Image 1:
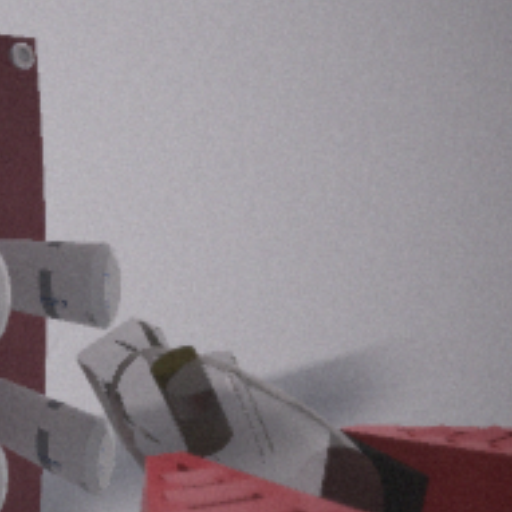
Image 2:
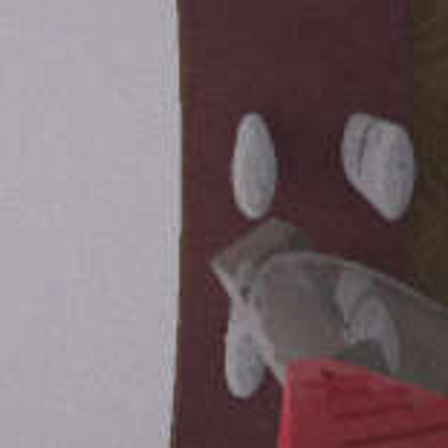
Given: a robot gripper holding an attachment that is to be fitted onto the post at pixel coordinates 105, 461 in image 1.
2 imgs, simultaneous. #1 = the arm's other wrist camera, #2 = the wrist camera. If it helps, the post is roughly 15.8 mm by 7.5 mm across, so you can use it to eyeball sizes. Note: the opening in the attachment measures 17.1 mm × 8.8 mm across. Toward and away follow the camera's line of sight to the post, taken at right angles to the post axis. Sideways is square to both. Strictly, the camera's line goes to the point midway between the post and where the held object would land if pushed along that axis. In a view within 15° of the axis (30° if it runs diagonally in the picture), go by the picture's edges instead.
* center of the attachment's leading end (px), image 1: [130, 384]
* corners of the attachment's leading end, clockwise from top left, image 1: [73, 354], [134, 314], [182, 412], [125, 451]
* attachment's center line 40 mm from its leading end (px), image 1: [247, 468]
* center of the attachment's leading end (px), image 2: [270, 291]
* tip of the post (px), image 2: [254, 173]
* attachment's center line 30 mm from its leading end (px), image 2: [355, 354]
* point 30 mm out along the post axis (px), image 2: [256, 204]
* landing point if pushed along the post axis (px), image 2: [269, 275]
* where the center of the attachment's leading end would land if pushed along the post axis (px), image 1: [97, 374]
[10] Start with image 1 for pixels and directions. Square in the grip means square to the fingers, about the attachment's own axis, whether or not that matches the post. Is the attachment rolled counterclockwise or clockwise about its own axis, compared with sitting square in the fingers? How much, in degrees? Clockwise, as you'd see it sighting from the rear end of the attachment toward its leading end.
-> counterclockwise, 30°
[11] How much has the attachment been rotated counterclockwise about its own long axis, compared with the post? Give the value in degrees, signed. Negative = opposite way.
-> +30
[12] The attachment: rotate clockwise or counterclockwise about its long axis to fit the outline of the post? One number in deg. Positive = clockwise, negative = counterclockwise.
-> +30
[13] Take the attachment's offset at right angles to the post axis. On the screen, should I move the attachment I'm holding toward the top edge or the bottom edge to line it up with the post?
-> bottom
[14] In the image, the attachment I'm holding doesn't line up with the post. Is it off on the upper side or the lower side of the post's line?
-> upper
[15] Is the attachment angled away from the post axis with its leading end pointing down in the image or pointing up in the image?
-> up
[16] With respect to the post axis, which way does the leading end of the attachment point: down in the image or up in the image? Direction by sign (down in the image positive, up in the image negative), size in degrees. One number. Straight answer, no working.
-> -9
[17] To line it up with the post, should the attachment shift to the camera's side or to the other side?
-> the other side
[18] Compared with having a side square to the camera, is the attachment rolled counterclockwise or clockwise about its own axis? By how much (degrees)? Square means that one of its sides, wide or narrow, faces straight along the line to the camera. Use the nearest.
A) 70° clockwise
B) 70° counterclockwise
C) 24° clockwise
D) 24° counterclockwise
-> C
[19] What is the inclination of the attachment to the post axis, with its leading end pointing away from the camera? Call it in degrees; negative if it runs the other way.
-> +17
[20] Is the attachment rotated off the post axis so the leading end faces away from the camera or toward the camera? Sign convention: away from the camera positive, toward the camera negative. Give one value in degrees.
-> +17
